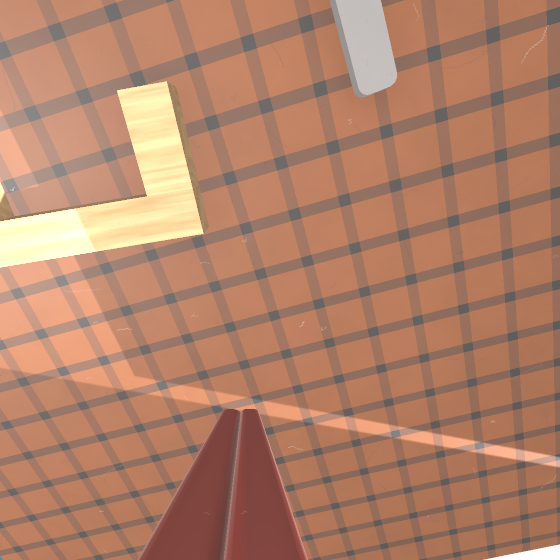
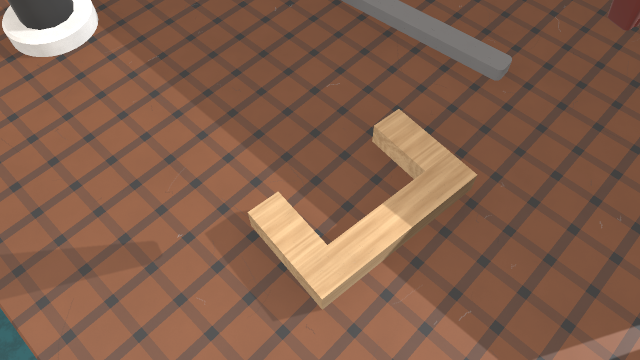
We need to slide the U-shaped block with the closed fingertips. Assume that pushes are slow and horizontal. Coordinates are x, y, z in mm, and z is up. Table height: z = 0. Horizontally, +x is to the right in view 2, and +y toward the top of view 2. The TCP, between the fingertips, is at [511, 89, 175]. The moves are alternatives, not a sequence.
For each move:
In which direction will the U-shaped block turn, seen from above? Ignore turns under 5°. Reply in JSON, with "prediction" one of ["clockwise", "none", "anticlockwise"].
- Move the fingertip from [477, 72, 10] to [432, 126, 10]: {"prediction": "anticlockwise"}
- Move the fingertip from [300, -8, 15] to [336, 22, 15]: {"prediction": "none"}
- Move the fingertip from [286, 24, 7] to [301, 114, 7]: {"prediction": "clockwise"}
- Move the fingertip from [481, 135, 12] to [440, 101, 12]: {"prediction": "none"}
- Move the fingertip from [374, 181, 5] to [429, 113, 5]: {"prediction": "clockwise"}
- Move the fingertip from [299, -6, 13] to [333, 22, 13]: {"prediction": "none"}
